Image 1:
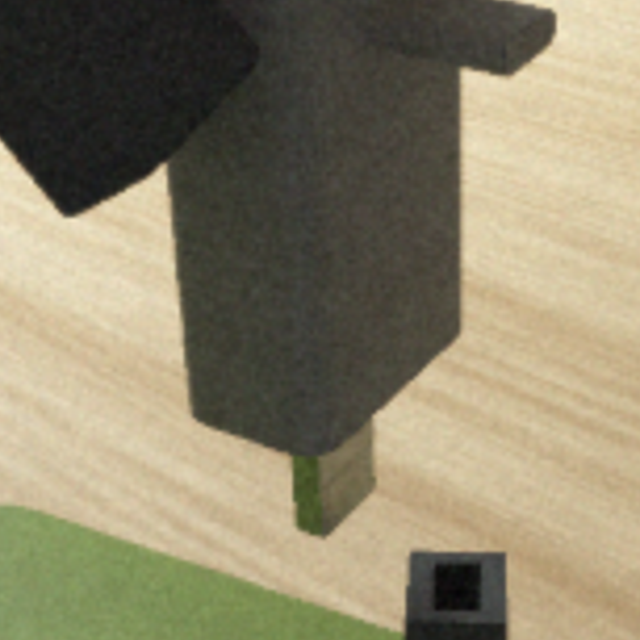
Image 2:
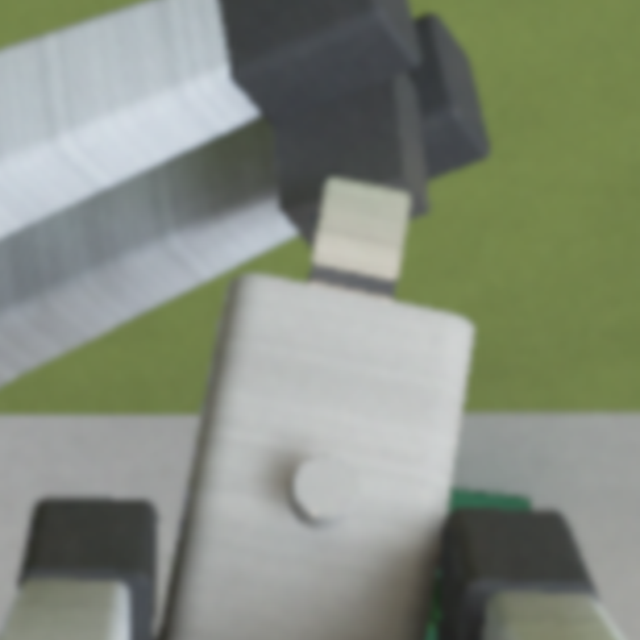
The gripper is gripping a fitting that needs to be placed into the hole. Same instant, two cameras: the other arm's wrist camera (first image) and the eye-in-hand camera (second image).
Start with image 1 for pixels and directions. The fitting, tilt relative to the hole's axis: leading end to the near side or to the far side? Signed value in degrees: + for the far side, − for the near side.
14
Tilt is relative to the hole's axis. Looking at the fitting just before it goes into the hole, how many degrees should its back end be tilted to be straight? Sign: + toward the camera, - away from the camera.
-14°
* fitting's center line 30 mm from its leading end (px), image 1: [317, 135]
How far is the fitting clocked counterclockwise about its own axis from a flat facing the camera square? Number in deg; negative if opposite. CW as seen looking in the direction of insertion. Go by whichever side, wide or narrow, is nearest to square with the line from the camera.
-35
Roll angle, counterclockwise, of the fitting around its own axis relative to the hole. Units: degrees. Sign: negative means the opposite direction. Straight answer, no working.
-30
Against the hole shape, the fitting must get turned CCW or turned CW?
CCW
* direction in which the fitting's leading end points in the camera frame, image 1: [0.05, 0.80, 0.60]
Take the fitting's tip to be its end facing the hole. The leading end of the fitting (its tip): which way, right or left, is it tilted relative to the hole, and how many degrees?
Right, 2°
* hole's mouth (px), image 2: [355, 212]
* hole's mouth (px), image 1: [456, 585]
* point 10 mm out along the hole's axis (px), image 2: [365, 311]
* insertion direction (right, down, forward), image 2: [-0.05, -0.90, 0.44]
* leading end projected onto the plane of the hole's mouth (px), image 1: [336, 558]
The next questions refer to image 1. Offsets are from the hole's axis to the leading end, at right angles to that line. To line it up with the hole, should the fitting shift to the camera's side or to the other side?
the camera's side
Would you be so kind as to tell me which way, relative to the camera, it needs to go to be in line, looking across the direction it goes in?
Toward the camera
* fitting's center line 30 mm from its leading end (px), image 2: [309, 523]
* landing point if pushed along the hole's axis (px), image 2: [363, 153]
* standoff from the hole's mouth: 0.38 cm
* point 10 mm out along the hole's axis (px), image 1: [460, 454]
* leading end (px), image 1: [336, 510]
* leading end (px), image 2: [367, 191]
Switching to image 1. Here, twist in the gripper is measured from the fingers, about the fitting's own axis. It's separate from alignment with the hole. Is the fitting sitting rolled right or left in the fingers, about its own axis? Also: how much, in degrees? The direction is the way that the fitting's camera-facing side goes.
left, 4 degrees
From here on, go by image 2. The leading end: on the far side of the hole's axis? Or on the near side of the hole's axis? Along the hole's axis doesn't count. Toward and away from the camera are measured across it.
near side
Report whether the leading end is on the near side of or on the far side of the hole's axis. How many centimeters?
near side, 0.96 cm
